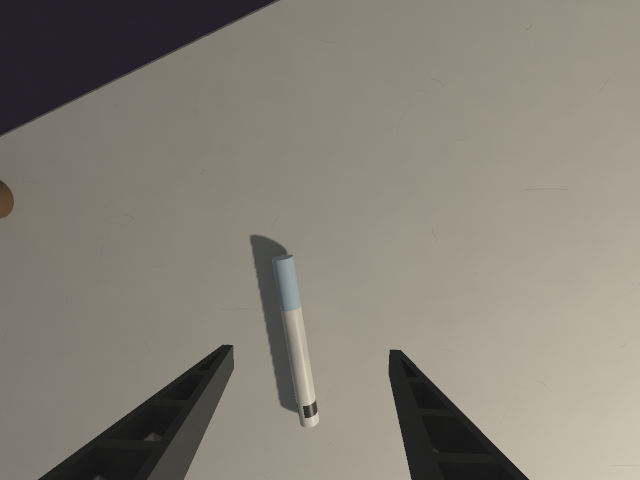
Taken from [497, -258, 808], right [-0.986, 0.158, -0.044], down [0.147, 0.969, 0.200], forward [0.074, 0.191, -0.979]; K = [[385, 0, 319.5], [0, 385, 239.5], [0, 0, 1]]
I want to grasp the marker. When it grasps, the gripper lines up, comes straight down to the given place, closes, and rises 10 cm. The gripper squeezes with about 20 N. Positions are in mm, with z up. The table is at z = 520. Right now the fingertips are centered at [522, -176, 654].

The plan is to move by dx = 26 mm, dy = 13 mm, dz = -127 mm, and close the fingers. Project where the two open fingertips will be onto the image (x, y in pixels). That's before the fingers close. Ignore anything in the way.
[247, 294] and [335, 296]

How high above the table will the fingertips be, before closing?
7 mm

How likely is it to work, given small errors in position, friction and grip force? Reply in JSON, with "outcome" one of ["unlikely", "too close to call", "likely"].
{"outcome": "likely"}
